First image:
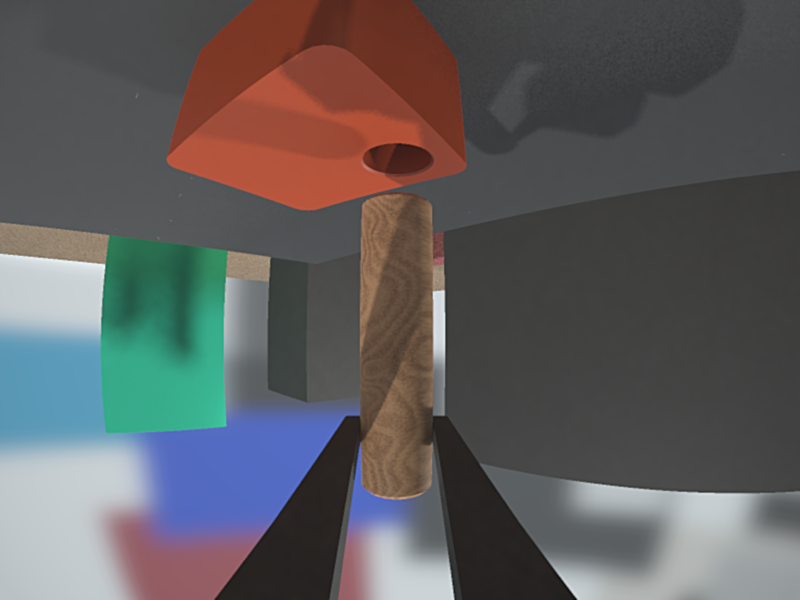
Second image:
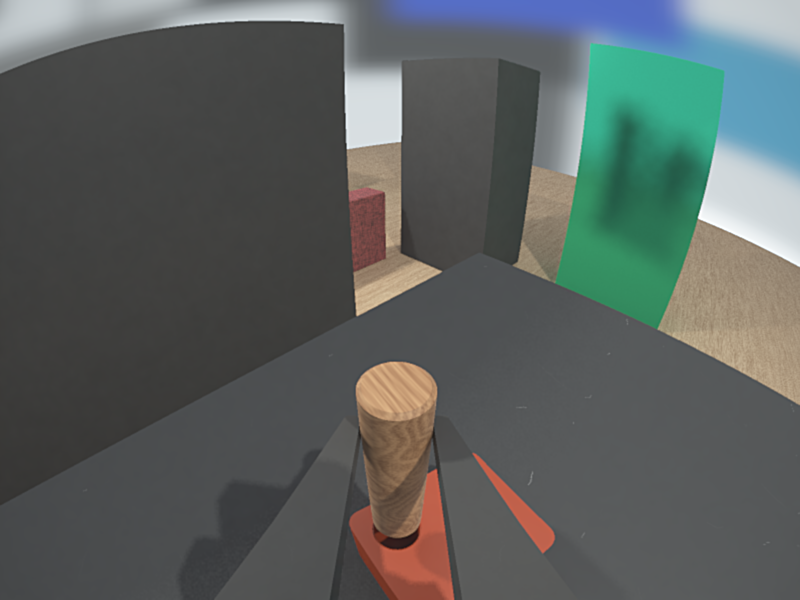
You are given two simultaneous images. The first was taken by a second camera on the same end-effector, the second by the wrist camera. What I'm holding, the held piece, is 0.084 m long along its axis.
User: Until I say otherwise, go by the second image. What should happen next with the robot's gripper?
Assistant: It's lined up and straight, so guide it straight in.
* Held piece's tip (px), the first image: (397, 203)
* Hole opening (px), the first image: (397, 161)
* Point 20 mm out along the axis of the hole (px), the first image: (396, 221)
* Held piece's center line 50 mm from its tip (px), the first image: (396, 374)
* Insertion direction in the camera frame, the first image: [0.00, -1.00, 0.10]
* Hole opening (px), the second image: (396, 528)
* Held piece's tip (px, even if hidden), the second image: (396, 517)
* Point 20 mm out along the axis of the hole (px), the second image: (396, 512)
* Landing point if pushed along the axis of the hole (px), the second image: (396, 528)
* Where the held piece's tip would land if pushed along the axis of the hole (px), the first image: (397, 161)
